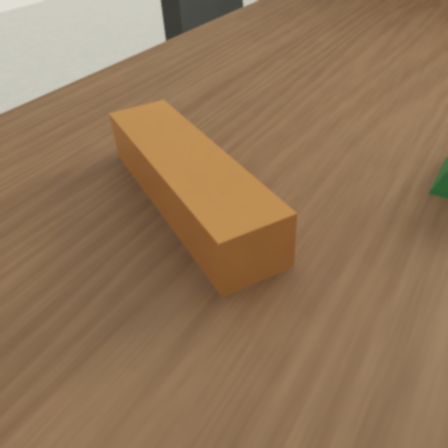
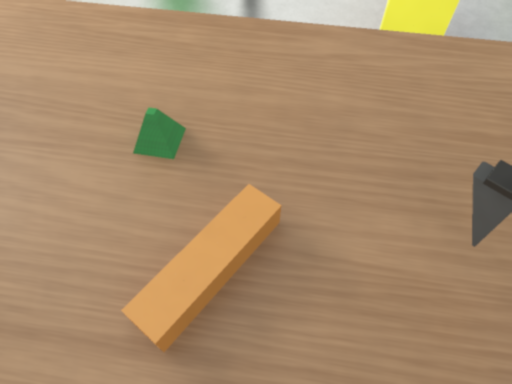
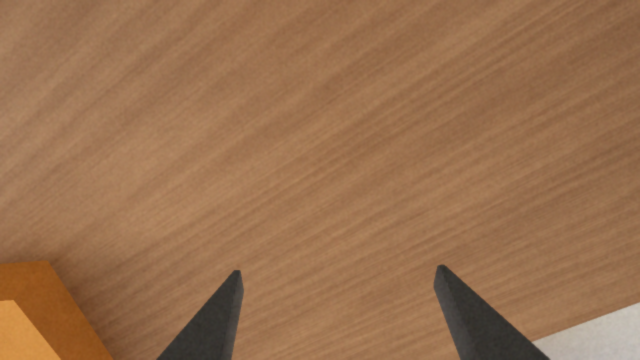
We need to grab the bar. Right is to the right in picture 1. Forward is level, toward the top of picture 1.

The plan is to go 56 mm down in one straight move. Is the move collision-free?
Yes.
